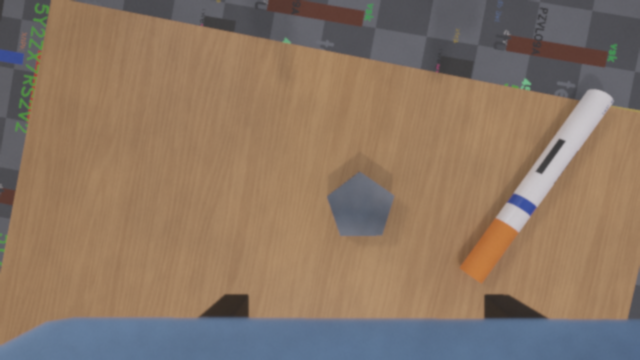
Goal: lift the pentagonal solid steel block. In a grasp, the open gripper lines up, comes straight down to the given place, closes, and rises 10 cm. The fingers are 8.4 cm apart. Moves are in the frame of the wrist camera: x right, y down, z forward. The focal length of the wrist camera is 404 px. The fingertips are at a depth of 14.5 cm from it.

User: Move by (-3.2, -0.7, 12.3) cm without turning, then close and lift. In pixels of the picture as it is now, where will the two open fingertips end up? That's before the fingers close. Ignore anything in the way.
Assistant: (233, 242) and (359, 242)

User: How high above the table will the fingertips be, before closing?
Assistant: 0.5 cm

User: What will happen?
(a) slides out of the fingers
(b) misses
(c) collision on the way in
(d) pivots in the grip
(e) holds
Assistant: c

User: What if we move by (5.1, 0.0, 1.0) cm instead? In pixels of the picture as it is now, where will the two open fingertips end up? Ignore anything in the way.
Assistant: (385, 305) and (606, 305)

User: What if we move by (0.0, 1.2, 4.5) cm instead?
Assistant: (265, 307) and (444, 307)
